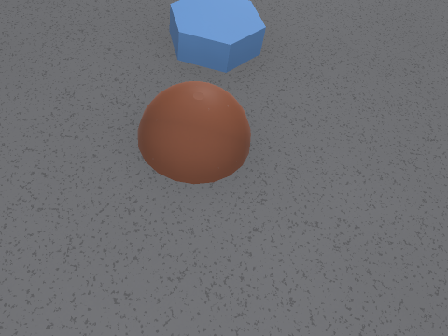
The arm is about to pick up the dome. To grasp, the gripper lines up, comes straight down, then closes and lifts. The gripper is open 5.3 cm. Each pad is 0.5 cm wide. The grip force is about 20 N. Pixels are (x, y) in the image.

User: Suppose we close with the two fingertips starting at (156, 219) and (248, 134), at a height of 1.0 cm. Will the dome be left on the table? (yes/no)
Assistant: yes
